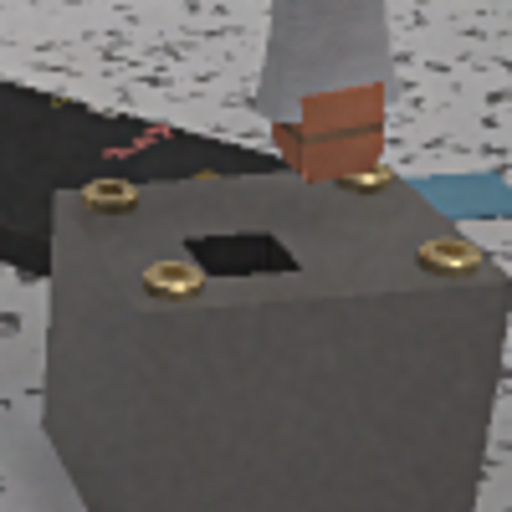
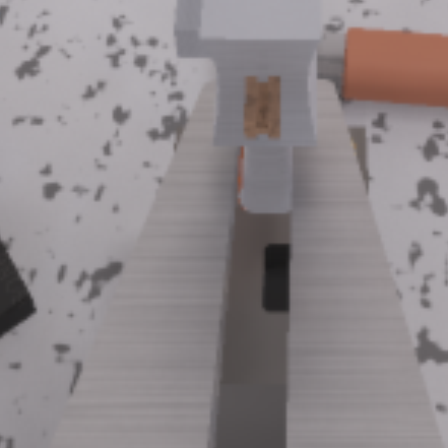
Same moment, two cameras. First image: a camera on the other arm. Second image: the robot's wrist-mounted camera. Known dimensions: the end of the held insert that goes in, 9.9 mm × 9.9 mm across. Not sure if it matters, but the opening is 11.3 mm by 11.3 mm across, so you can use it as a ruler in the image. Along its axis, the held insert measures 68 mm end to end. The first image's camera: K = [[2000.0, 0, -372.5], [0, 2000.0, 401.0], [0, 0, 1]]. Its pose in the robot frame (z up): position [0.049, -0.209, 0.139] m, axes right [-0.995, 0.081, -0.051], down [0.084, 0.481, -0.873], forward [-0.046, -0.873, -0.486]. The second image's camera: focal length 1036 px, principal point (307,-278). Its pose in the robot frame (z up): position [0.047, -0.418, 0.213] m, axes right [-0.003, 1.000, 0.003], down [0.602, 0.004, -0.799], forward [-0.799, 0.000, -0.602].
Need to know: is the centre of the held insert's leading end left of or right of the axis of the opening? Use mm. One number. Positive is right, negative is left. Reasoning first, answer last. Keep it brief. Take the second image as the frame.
Lower end at (270,185), opening at (296,277)
Gap along the axis ≈ 8.5 mm
Pushed straight in, it lands at (271,211)
Its miss has a component of 23.2 px left
Scale that way ≈ 5.83 px/mm
Offset = 23.2 / 5.83 = 4.0 mm
=> -4.0
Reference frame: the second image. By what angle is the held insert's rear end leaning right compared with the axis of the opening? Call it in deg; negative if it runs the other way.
0
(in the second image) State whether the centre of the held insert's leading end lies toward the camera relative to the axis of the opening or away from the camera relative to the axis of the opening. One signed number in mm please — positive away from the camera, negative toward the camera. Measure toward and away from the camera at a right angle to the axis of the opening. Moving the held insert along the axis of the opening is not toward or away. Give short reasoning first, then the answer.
The second image: lower end at (270,185), opening at (296,277)
The first image: lower end at (326,166), opening at (240,254)
Let g be the gap along the axis, d the offset away from the second image's camera, and s the offset to the right in the second image
s ≈ -4.0 mm
In the second image it looks 13.8 mm out along the axis: 0.42 g + 0.91 d + 0.02 s = 13.8
In the first image it looks 11.2 mm out along the axis: 0.91 g + 0.17 d - 0.38 s = 11.2
Solving: g = 8.5 mm, d = 11.3 mm
=> 11.3
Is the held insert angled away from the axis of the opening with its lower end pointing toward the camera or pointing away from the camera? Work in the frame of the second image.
Away
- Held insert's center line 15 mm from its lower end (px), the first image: (327,47)
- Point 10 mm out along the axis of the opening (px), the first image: (248,176)
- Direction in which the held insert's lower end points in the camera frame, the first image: [0.17, 0.85, 0.49]
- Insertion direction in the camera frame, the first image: [0.05, 0.87, 0.49]
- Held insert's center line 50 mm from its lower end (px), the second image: (265,35)
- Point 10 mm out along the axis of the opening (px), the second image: (296,247)
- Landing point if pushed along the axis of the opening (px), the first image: (318,231)
